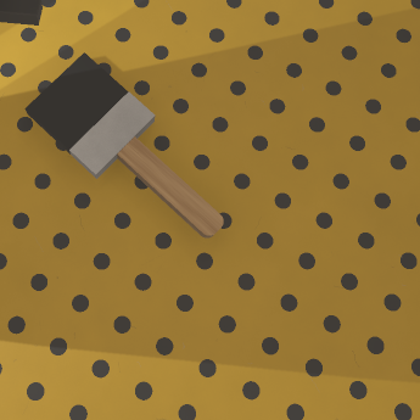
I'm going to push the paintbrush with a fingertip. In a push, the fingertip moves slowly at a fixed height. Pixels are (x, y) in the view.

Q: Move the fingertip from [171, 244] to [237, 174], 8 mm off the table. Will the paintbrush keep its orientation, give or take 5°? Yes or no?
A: No
